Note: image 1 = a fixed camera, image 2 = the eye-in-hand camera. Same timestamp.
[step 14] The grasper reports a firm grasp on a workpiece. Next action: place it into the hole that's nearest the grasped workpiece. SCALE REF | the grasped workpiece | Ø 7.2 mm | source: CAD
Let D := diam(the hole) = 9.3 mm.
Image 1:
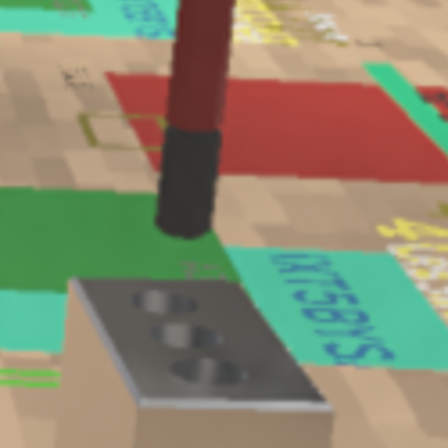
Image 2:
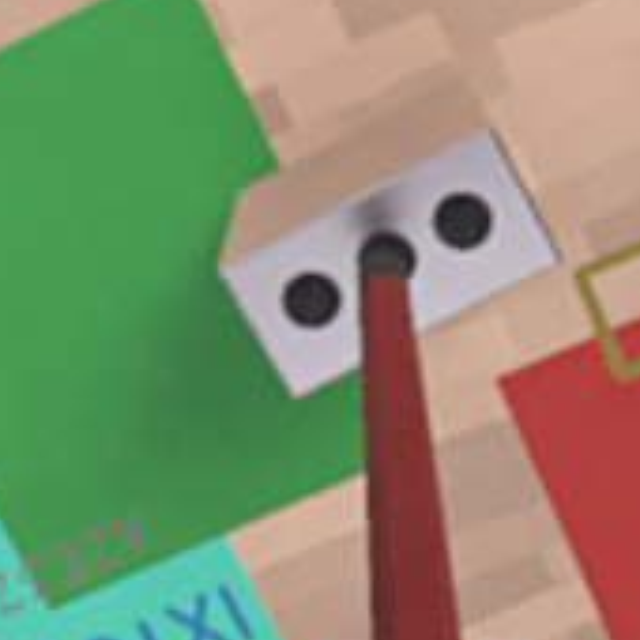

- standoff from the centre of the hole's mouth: 14 mm
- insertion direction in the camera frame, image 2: [0.00, -0.43, 0.90]
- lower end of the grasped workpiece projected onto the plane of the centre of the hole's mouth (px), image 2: [379, 251]
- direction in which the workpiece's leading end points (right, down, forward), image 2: [0.00, -0.43, 0.90]
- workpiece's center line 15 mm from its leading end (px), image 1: [194, 116]
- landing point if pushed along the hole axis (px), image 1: [171, 336]
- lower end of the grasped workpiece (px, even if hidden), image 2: [381, 273]
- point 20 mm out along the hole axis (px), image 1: [201, 184]
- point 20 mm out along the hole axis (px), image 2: [390, 294]
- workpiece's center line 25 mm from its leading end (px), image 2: [386, 319]
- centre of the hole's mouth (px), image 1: [185, 335]
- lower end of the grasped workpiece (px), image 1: [182, 233]

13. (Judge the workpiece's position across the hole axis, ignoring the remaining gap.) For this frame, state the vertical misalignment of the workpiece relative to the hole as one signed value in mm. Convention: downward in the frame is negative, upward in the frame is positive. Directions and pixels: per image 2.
+1 mm

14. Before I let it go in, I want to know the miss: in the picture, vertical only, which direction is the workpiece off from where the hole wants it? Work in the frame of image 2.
Up
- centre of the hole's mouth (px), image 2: [386, 260]
